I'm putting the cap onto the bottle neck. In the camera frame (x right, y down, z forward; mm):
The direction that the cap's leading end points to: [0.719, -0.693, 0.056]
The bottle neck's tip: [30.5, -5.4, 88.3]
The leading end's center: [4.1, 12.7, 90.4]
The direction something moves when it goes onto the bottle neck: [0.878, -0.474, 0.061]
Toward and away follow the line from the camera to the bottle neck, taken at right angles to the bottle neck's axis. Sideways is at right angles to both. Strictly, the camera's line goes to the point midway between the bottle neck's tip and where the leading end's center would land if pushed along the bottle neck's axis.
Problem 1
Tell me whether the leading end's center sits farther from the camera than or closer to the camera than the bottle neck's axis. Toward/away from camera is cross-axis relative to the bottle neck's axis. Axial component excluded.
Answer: Farther
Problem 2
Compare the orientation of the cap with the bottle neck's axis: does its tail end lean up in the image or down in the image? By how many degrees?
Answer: 15 degrees down
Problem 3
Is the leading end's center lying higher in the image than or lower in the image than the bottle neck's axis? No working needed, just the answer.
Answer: Lower
